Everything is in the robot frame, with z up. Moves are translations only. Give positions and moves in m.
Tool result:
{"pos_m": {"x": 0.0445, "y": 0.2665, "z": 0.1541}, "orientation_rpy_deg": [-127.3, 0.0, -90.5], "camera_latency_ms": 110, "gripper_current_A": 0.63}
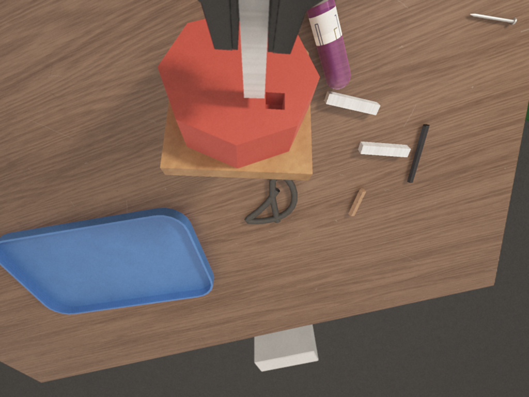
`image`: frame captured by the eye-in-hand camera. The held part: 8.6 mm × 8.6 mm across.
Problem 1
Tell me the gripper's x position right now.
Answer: 0.0445 m
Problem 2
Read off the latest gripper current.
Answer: 0.63 A
